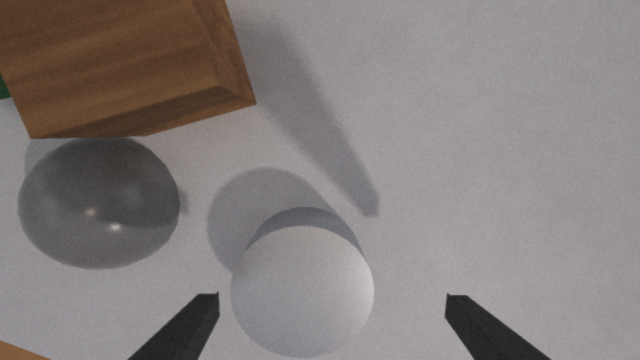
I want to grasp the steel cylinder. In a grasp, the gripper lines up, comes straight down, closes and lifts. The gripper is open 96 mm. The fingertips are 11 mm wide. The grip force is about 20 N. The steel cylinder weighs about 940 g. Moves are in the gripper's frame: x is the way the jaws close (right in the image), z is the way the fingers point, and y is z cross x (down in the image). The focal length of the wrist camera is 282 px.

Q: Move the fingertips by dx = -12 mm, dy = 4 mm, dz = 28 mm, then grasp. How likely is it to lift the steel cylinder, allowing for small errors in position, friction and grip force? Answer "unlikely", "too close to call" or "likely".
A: likely
